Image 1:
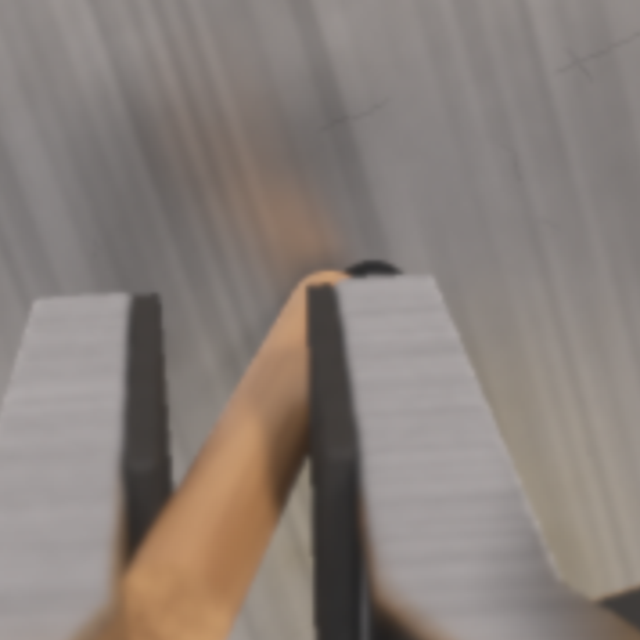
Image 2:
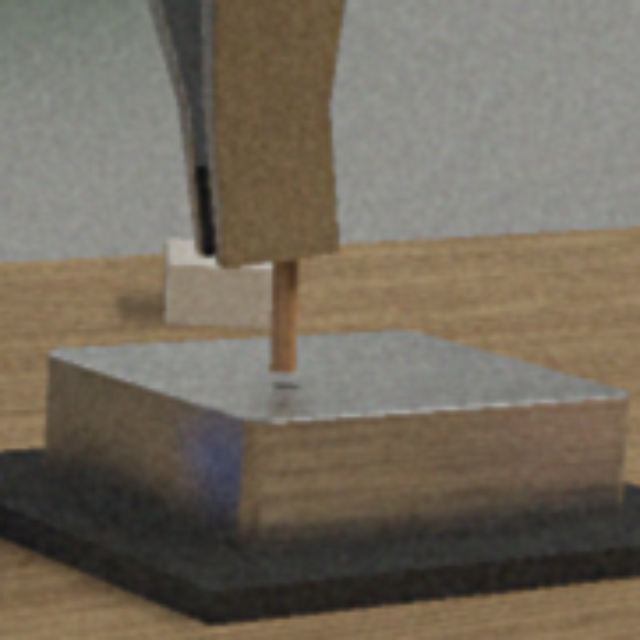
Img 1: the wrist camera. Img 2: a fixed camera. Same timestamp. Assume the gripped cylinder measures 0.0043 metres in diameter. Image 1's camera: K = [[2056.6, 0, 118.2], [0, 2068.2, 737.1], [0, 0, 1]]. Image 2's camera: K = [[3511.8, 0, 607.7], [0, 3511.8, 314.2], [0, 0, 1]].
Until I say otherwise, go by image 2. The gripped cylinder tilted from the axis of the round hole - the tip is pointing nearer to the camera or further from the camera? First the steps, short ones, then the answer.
If it were straight, the gripped cylinder would be seen about 80° from end-on
It's seen about 91° from end-on
Its rear end leans 91 - 80 = 11° further from the camera, so its tip points nearer to the camera
So: nearer
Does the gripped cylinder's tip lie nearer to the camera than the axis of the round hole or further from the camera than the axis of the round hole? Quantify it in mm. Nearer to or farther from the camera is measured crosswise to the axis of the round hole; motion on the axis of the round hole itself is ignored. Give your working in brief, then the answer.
Image 2: tip at [282, 373], round hole at [285, 386]
Image 1: tip at [329, 311], round hole at [371, 302]
Let g be the gap along the axis, d the offset away from image 2's camera, and s the offset to the right in image 2
s ≈ -0.6 mm
In image 2 it looks 2.1 mm out along the axis: 0.98 g + 0.18 d = 2.1
In image 1 it looks -2.3 mm across the axis (right is positive): -0.86 d + 0.52 s = -2.3
Solving: g = 1.7 mm, d = 2.3 mm
So: further, 2.3 mm
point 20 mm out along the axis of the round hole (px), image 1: [403, 429]
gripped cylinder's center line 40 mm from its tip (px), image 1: [179, 599]
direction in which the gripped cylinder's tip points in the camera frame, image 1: [0.22, -0.44, 0.87]
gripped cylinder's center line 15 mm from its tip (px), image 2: [285, 279]
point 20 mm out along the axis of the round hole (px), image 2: [292, 262]
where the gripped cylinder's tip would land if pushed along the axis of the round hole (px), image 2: [282, 383]
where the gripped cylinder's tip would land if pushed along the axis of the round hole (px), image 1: [327, 302]
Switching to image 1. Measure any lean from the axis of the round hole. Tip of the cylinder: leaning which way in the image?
Right
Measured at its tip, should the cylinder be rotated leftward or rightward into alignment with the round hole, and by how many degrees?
Leftward, 10°
